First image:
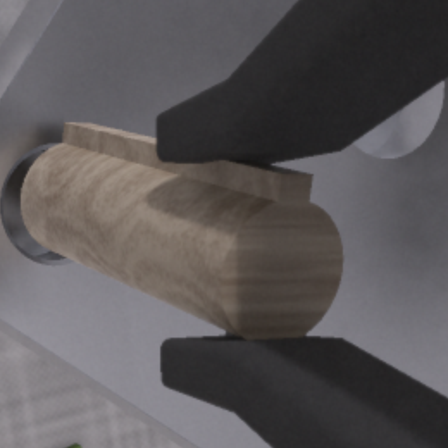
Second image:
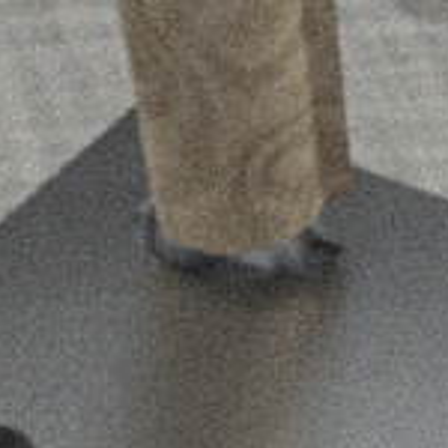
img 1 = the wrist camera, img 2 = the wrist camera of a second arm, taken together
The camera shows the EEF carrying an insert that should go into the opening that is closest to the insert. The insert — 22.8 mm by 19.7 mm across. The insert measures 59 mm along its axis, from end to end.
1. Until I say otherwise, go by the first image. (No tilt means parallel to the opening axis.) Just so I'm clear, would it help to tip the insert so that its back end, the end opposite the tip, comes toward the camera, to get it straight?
Yes
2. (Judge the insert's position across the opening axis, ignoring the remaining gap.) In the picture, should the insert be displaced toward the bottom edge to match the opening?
Yes
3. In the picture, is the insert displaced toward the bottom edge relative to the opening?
No
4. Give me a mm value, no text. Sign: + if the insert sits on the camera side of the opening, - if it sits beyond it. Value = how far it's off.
-0.8
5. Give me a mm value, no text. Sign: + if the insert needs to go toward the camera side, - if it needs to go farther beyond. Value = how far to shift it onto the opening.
0.8
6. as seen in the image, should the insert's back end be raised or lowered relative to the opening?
it should be raised.
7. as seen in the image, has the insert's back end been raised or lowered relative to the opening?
it's been lowered.
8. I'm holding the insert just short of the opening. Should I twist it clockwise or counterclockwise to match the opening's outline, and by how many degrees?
Clockwise, 33 degrees.
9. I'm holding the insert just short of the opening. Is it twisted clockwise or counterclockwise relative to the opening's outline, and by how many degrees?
Counterclockwise, 33 degrees.
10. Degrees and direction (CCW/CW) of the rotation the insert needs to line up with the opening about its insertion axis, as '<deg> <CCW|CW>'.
33 CW
